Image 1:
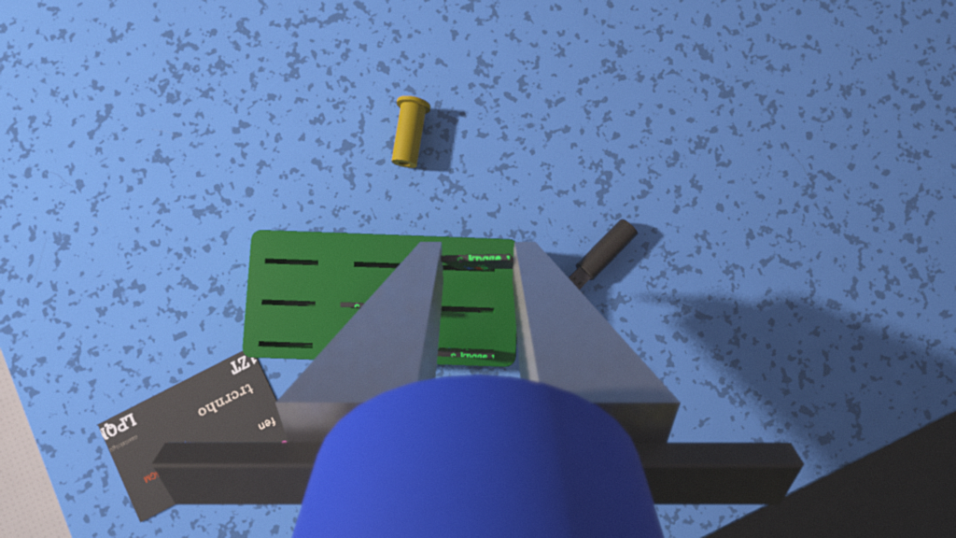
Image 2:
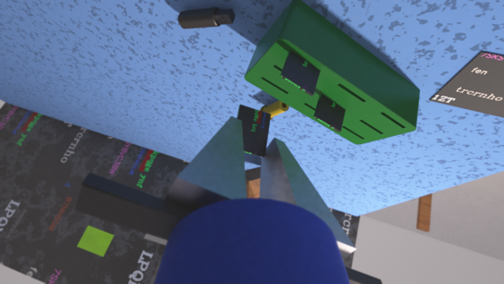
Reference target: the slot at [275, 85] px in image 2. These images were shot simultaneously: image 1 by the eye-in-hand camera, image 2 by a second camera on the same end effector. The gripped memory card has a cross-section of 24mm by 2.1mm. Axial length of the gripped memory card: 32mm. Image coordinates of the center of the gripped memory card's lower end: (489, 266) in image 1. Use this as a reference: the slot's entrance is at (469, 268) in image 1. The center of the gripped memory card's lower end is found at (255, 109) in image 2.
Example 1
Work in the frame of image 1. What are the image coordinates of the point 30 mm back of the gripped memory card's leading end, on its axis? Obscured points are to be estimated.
(475, 258)

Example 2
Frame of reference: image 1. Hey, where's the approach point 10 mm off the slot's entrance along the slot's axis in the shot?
(469, 266)

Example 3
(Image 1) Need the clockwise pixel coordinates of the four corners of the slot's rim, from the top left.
(442, 264), (496, 266), (495, 272), (442, 270)

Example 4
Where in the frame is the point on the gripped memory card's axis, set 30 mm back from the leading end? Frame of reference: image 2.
(248, 150)

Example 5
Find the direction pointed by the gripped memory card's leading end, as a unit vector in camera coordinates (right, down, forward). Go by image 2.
[0.15, -0.94, 0.30]

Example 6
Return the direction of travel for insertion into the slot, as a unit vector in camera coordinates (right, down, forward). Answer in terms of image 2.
[0.32, -0.88, 0.36]

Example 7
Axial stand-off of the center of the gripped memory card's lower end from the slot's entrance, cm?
2.70 cm

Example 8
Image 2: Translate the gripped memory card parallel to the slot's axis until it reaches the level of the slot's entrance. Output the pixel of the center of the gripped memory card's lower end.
(266, 79)

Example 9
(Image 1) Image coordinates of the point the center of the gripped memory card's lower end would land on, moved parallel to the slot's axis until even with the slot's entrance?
(487, 272)

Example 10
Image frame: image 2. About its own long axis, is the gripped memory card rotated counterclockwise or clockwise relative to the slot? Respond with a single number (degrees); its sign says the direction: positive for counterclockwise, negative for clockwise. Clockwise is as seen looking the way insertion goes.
2

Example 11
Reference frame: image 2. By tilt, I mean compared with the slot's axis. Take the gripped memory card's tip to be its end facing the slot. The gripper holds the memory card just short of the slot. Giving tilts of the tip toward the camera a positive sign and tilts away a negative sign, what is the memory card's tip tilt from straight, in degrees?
+3°

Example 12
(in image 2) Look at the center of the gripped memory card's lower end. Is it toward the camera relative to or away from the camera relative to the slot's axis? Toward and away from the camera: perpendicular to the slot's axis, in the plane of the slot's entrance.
toward

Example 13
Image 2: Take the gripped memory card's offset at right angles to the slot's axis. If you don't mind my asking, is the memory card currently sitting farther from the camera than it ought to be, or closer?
closer

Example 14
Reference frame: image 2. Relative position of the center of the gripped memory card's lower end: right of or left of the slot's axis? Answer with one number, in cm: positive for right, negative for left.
-0.75

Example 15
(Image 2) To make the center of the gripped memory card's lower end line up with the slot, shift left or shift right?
right

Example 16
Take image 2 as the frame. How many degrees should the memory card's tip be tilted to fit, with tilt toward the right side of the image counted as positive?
10°

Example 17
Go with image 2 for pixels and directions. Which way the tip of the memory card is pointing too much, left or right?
It points too much to the left.
